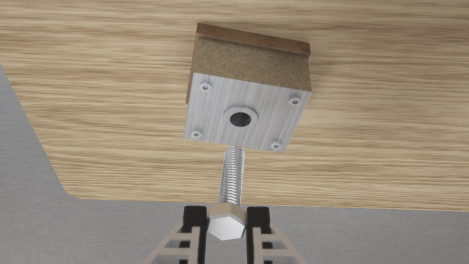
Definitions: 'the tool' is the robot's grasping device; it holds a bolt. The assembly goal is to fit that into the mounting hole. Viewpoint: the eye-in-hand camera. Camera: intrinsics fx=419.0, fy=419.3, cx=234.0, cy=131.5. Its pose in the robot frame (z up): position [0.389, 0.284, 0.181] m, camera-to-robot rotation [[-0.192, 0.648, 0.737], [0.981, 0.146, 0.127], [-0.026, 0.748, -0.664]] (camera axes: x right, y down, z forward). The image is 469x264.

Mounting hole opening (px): [240, 119]
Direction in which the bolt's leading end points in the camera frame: [0.08, -0.63, 0.77]
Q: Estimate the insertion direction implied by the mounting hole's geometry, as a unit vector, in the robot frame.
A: [0.00, 0.00, -1.00]
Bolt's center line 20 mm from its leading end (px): [230, 191]
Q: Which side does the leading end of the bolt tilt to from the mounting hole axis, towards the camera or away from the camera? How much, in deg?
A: 9° away
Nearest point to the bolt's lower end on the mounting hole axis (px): [239, 161]
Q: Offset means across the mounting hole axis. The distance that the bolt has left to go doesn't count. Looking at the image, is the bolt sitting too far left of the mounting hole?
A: Yes
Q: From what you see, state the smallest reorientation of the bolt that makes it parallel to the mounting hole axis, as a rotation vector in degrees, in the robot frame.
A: [-5, 8, 0]
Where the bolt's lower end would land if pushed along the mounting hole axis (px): [236, 110]
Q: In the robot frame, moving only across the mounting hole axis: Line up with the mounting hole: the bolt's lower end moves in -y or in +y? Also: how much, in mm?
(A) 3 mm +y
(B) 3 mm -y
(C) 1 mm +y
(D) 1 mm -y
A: A
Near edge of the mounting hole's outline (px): [240, 112]
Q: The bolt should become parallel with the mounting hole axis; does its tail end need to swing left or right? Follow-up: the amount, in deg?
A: 3° right
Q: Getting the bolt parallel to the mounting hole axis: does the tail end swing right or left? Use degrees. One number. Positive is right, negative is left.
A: 3
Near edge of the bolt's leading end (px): [235, 145]
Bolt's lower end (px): [235, 152]
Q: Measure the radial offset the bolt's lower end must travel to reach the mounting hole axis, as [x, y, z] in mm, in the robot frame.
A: [5.2, 2.8, 0.0]
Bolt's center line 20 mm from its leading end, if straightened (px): [233, 197]
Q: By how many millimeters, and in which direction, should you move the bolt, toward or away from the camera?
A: 6 mm away from the camera
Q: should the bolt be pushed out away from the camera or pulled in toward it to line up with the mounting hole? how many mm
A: pushed out away from the camera, 6 mm
